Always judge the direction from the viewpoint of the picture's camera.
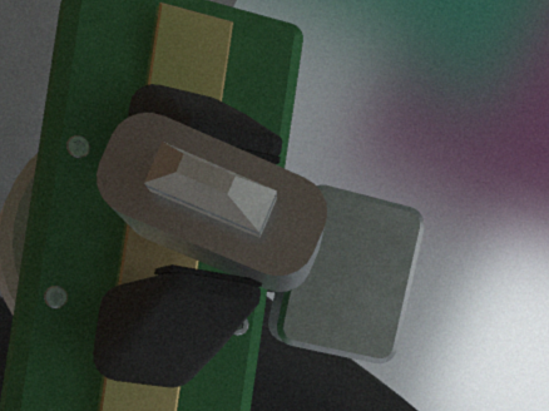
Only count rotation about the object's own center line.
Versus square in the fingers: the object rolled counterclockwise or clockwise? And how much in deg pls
clockwise, 14°
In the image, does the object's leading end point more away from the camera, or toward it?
toward
